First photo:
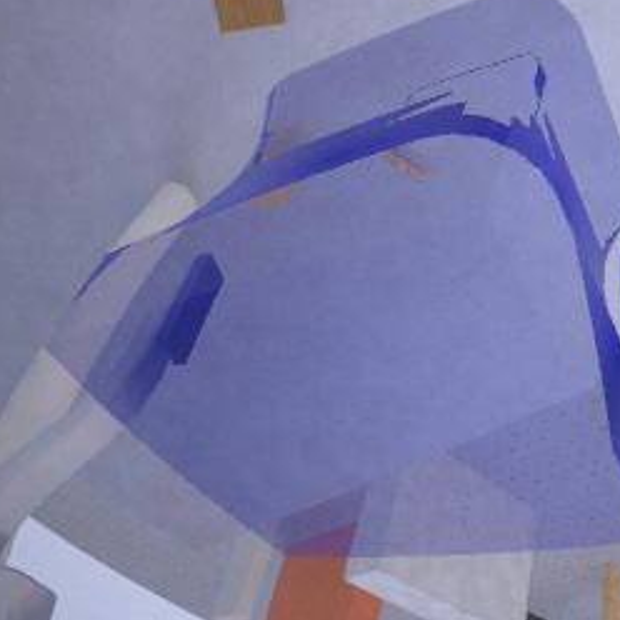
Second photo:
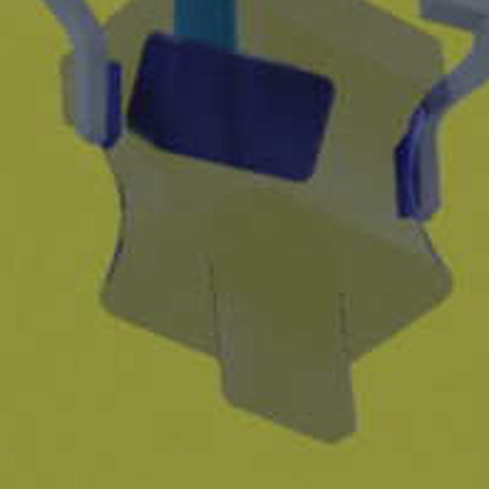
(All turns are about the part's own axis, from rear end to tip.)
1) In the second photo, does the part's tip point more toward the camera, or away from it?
Toward
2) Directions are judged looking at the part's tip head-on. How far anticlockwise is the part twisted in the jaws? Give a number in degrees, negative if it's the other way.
-17.7
